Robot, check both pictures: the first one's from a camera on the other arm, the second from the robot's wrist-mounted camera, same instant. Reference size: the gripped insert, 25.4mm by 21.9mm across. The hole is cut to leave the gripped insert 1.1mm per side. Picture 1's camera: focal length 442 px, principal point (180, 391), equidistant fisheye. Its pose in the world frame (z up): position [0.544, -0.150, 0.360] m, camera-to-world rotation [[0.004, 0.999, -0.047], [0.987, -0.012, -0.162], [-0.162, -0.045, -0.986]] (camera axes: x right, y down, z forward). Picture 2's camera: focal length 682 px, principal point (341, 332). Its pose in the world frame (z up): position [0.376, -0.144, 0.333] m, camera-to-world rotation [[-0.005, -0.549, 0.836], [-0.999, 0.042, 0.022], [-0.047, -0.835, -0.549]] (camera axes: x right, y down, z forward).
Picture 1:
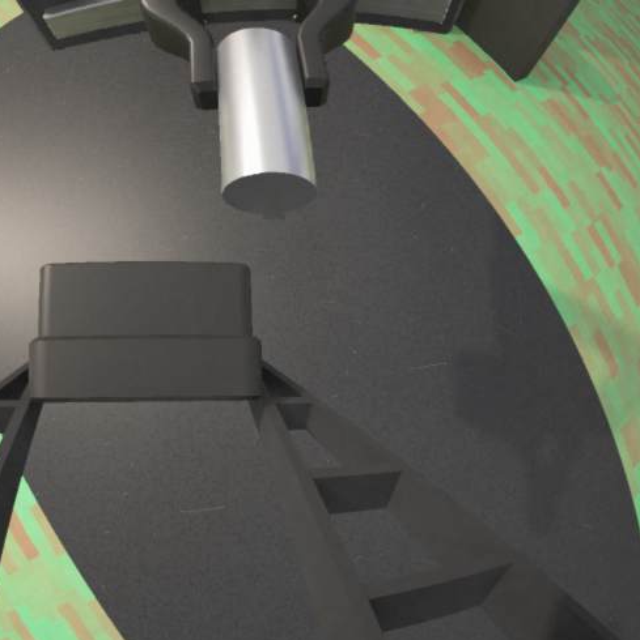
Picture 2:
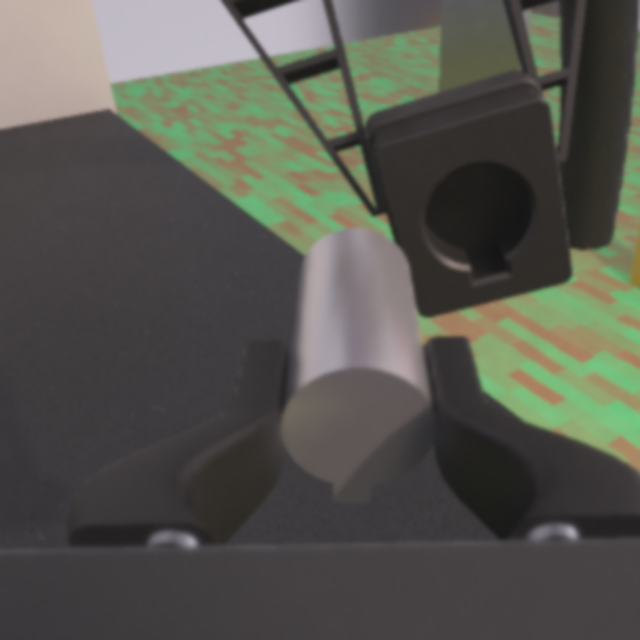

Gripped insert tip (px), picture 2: (354, 279)
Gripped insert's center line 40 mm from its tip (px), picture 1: (258, 69)
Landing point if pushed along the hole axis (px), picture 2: (352, 234)
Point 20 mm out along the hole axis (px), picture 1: (145, 208)
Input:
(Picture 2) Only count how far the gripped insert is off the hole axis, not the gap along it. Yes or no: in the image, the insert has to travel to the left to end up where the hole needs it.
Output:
No
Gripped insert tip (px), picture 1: (269, 194)
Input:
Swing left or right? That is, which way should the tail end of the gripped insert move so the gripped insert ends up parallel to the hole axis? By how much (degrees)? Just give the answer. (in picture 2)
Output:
Right, 1 deg
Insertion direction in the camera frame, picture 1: [0.01, 1.00, -0.01]
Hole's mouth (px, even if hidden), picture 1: (145, 290)
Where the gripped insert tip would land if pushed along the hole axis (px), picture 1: (275, 288)
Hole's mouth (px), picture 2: (479, 218)
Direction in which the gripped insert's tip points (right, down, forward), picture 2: [0.01, -0.53, 0.85]
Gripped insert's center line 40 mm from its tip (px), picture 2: (358, 404)
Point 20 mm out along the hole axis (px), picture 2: (496, 256)
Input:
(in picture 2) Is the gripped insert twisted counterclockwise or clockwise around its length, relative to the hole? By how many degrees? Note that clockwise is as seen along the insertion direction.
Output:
Clockwise, 20 deg
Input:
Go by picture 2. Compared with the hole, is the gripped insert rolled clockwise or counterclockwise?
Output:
Clockwise
